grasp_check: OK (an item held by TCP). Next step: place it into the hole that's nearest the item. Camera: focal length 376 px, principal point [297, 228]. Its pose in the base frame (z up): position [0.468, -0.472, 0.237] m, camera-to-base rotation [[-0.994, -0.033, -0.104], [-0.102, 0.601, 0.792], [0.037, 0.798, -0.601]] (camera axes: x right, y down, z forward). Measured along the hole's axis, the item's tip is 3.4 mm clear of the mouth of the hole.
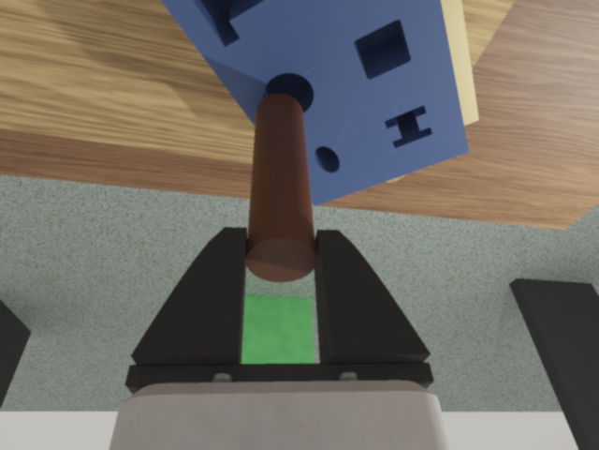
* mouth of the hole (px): [288, 96]
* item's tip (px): [279, 115]
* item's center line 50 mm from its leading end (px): [280, 171]
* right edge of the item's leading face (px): [303, 115]
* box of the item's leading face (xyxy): [256, 93, 303, 136]
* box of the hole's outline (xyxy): [263, 73, 313, 117]
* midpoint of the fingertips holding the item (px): [281, 239]
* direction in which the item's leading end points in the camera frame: [-0.04, -0.73, 0.68]
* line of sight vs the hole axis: 34 degrees
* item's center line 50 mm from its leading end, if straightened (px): [280, 180]
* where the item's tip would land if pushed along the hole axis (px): [279, 112]

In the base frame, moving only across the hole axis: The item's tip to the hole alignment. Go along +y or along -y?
-y

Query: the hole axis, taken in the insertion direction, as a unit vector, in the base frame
[0.00, 0.00, -1.00]

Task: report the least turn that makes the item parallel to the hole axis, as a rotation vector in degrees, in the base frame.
[-6, 0, 0]

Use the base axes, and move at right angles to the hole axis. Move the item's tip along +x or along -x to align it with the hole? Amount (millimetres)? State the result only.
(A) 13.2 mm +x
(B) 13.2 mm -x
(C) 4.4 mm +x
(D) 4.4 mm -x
D

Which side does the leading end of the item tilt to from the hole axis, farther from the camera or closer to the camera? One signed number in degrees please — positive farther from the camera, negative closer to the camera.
6

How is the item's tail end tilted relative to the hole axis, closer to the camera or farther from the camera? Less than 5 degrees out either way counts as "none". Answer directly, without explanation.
closer

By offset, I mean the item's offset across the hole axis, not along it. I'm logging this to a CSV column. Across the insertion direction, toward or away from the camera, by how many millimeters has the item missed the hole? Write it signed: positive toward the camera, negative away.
-9.9

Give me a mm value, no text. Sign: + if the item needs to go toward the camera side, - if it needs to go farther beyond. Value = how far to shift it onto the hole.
9.9
